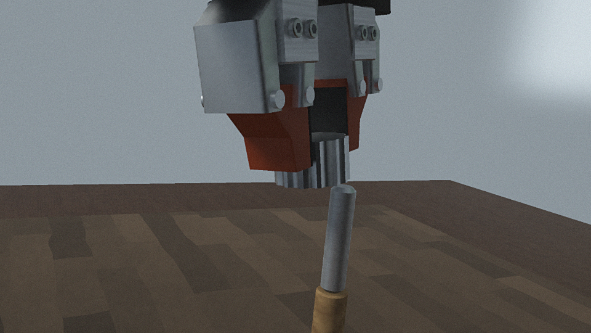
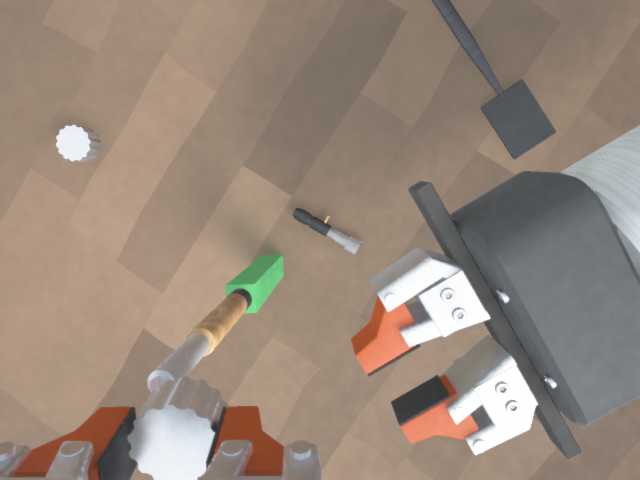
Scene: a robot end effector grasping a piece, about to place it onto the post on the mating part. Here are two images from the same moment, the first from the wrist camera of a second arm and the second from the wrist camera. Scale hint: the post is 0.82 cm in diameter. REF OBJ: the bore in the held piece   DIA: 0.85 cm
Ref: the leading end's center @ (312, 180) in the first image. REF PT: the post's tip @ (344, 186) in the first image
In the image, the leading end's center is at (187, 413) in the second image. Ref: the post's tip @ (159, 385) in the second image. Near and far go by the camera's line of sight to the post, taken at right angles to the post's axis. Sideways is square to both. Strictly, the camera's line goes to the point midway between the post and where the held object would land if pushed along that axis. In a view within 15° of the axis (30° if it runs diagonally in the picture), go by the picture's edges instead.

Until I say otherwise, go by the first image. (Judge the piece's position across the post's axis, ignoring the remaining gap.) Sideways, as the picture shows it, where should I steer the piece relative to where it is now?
Further right

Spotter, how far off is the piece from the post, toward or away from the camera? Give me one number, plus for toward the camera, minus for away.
+5 mm

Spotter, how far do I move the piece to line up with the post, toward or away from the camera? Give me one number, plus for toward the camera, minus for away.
-5 mm

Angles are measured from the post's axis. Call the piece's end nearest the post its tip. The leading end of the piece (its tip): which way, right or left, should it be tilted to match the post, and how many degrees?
Left, 8°

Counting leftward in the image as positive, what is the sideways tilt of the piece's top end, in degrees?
8°
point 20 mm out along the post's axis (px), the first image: (351, 124)
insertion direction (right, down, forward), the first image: [-0.09, 0.98, 0.18]
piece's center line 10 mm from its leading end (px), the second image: (177, 436)
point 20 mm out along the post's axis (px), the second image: (125, 421)
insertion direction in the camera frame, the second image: [0.07, -0.13, 0.99]
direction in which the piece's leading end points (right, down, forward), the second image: [-0.01, -0.25, 0.97]
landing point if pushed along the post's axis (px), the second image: (190, 410)
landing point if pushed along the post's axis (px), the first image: (311, 185)

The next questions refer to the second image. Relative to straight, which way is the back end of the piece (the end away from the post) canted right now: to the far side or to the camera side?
Far side
